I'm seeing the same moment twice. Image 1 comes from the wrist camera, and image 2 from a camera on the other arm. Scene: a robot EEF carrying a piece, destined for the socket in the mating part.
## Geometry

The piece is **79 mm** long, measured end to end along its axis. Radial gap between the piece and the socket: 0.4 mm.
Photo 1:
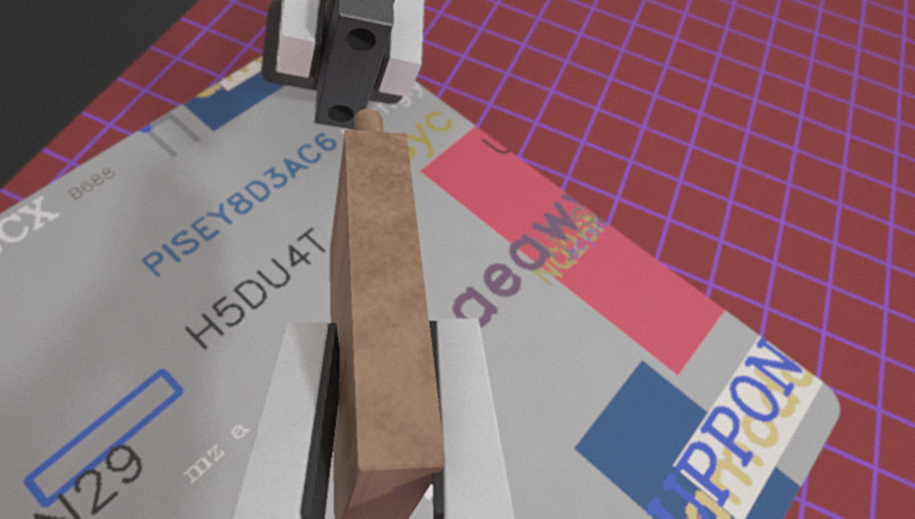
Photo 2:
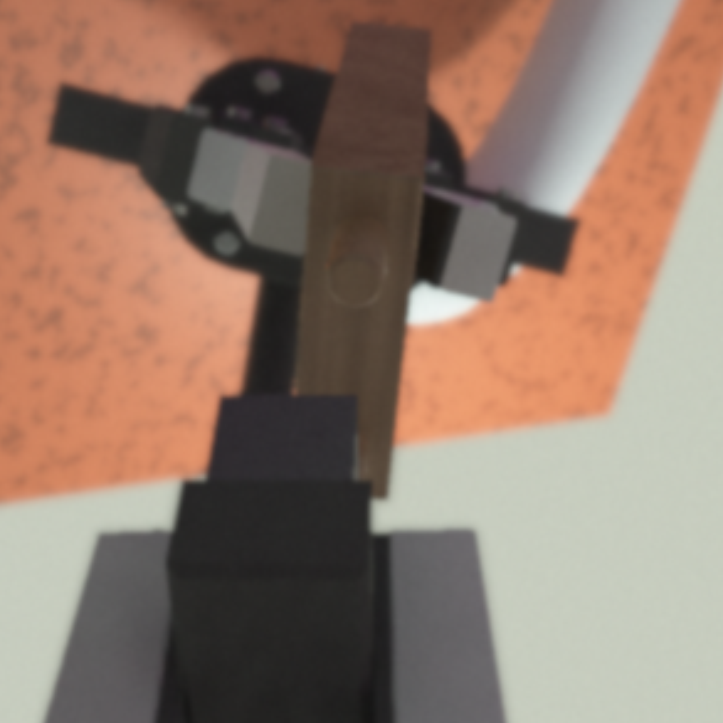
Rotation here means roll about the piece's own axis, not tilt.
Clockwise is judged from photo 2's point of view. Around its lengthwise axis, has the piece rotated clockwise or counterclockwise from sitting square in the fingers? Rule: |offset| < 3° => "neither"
Counterclockwise
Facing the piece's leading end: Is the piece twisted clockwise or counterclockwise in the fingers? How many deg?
11° counterclockwise
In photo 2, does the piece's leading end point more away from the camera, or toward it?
Toward
